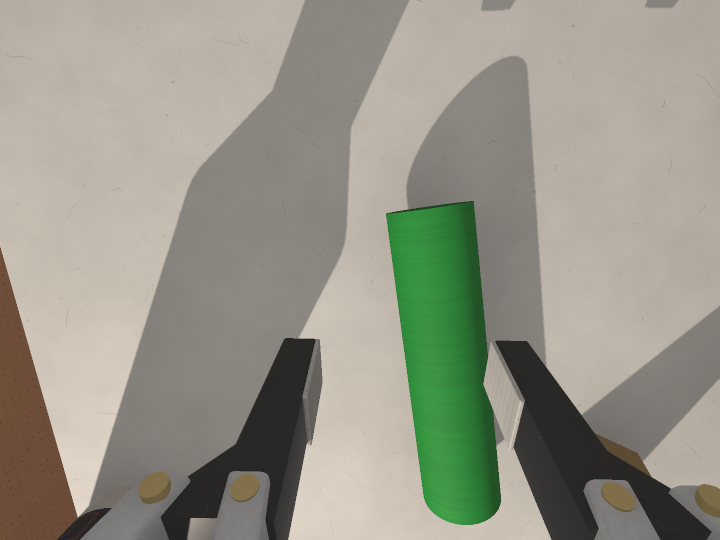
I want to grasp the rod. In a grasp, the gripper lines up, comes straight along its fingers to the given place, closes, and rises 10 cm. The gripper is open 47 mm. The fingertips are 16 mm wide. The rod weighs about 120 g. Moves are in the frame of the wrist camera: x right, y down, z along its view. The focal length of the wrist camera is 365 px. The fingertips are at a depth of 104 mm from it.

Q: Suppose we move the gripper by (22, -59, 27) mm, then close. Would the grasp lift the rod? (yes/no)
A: no

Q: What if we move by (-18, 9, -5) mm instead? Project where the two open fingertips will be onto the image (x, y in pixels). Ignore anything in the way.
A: (255, 400) and (428, 403)

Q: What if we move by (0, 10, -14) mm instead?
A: (315, 416) and (506, 420)
